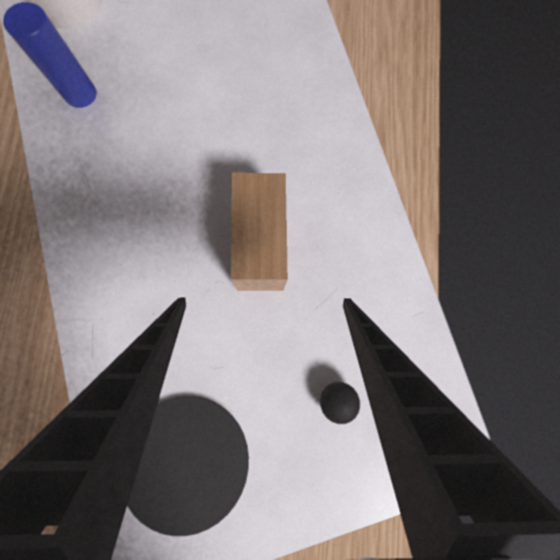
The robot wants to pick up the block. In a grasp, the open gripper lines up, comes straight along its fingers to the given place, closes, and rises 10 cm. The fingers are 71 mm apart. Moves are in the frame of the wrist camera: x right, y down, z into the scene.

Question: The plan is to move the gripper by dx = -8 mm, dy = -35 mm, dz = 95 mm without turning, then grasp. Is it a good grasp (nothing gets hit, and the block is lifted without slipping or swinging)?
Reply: Yes

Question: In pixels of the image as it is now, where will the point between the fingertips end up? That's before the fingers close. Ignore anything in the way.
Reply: (259, 246)

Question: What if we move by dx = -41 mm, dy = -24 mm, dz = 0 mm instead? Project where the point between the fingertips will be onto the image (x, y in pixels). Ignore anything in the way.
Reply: (174, 249)

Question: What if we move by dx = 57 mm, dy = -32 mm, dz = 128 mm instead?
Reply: (339, 253)

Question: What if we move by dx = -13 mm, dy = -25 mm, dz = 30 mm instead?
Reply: (243, 251)
